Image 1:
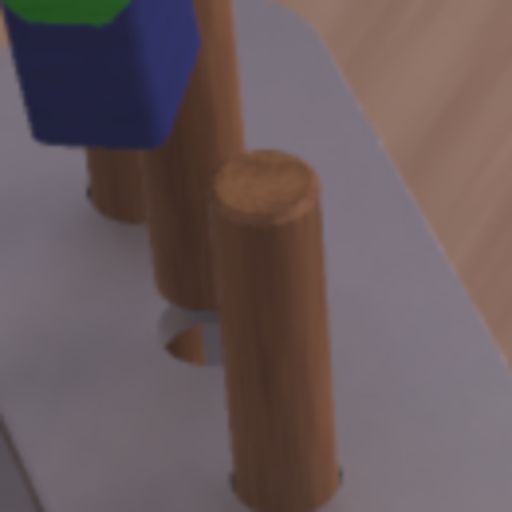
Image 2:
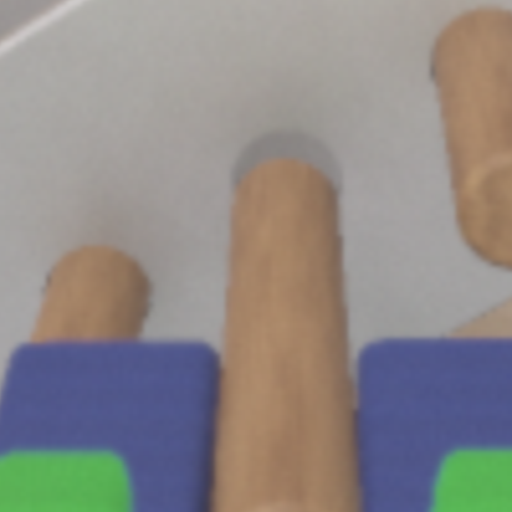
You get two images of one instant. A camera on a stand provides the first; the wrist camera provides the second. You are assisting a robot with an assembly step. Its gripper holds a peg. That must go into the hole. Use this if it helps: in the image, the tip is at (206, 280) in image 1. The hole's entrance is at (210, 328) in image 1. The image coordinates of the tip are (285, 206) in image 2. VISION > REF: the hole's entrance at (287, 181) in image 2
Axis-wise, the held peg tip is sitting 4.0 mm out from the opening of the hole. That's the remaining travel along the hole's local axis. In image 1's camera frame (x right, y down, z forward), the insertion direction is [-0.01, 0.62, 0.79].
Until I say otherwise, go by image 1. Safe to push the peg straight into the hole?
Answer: Yes. It's lined up and straight, so push it straight in.
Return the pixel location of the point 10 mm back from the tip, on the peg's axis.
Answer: (193, 159)
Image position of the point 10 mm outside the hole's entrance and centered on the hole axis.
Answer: (198, 207)
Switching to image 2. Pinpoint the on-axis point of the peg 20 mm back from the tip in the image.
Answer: (286, 359)
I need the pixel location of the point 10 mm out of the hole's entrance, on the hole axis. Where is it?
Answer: (283, 247)
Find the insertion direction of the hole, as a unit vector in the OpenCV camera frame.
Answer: [0.01, -0.41, 0.91]
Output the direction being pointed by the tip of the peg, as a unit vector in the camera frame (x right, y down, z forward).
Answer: [-0.02, -0.41, 0.91]
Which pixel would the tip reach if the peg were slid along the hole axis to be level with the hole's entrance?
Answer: (287, 181)
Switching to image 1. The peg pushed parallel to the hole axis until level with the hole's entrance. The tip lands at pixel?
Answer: (210, 328)
